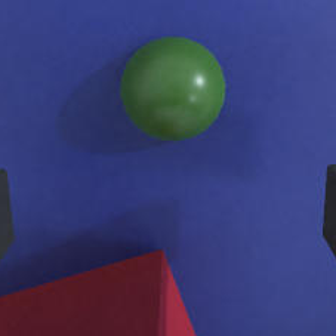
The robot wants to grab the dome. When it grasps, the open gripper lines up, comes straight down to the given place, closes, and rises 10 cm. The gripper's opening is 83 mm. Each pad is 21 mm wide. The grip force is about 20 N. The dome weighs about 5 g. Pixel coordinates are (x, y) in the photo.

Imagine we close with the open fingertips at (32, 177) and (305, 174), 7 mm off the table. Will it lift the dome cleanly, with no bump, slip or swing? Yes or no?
No
